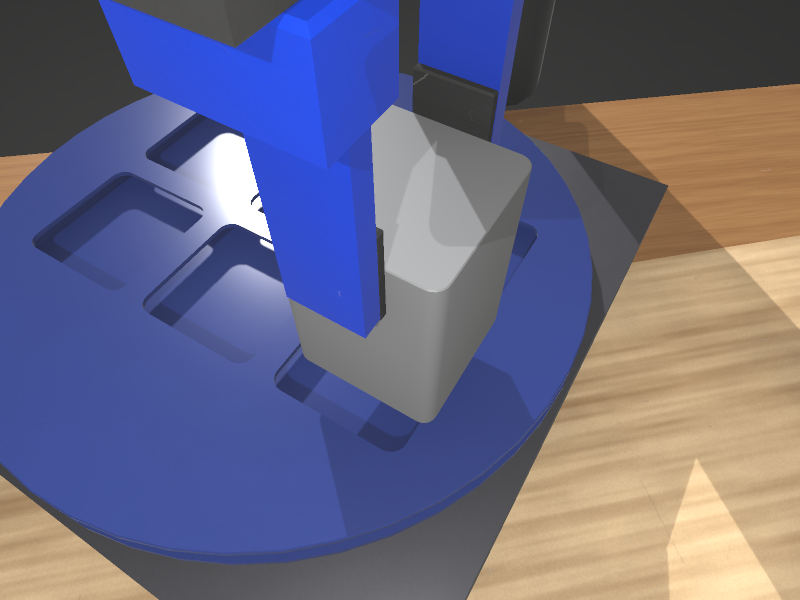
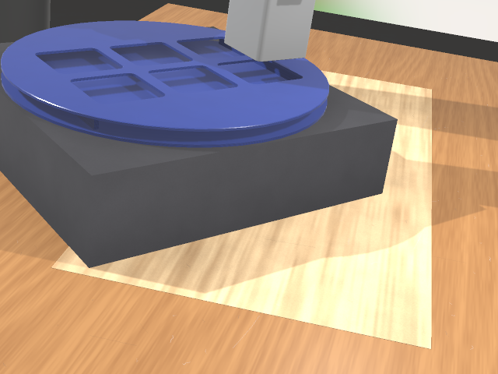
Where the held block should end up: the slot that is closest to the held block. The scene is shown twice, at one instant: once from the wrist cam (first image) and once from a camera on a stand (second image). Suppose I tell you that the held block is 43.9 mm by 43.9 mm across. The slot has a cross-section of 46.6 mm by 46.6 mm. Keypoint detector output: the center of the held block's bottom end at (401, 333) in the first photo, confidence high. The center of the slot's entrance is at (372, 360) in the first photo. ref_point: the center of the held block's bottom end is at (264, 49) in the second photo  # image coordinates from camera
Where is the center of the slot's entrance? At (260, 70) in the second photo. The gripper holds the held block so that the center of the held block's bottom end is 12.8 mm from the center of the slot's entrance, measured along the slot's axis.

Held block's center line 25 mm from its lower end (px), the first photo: (401, 282)
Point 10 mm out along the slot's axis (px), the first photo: (371, 343)
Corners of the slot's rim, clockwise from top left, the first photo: (352, 280), (472, 339), (397, 458), (267, 382)
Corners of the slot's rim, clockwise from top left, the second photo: (214, 63), (266, 57), (306, 78), (252, 85)
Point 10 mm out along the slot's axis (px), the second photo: (261, 57)
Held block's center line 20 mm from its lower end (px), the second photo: (268, 22)
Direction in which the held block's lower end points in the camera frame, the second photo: [-0.14, 0.89, 0.44]
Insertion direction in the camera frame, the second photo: [-0.11, 0.89, 0.44]
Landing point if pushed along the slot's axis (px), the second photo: (262, 67)
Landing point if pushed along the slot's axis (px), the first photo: (401, 355)
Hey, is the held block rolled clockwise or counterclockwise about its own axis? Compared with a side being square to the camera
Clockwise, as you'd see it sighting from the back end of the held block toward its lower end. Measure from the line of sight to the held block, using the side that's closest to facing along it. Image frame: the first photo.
Clockwise
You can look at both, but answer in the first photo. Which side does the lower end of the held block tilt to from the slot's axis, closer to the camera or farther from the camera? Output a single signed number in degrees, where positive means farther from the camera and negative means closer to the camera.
+1.6
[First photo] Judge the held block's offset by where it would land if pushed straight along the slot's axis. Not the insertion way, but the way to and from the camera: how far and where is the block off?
1.3 mm too far from the camera
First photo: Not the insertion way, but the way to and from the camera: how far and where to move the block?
1.3 mm closer to the camera
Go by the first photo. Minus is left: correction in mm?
-9.2 mm
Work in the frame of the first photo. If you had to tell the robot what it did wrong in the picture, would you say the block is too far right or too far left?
I'd say it's too far right.
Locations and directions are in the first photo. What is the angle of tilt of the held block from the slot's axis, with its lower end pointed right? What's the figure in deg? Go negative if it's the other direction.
-0.2
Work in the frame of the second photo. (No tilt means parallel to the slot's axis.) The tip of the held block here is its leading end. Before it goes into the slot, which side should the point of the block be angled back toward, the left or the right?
It should be angled back toward the right.
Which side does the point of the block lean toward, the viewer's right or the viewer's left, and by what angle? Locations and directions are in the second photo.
The viewer's left, 1.5°
